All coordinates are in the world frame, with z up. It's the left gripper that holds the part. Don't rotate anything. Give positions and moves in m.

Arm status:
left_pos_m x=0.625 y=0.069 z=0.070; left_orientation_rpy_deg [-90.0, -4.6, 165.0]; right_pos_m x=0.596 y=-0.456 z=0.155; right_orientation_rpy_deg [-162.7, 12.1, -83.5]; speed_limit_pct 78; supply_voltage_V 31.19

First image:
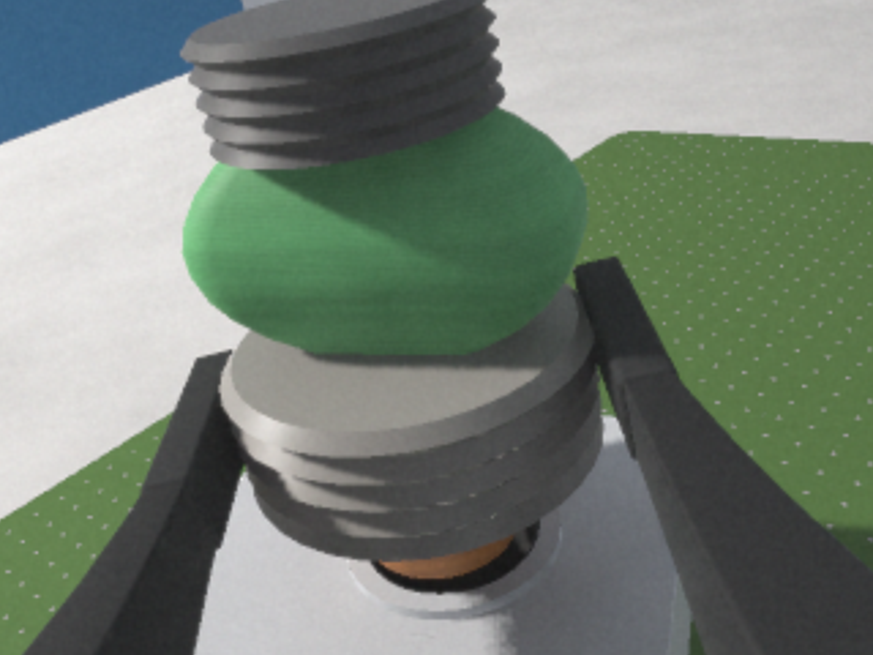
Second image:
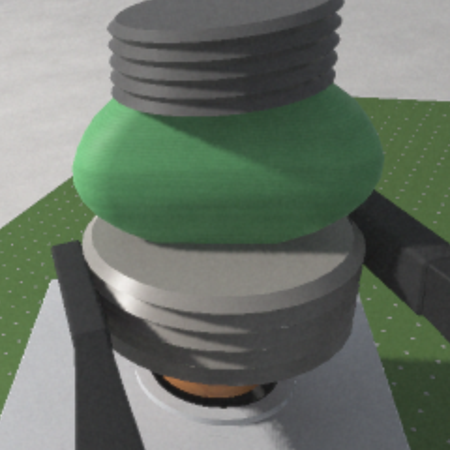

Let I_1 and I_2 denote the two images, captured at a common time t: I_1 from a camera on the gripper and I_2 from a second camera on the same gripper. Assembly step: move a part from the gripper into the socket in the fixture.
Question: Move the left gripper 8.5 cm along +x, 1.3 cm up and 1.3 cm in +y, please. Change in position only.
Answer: x=0.085 y=0.013 z=0.013
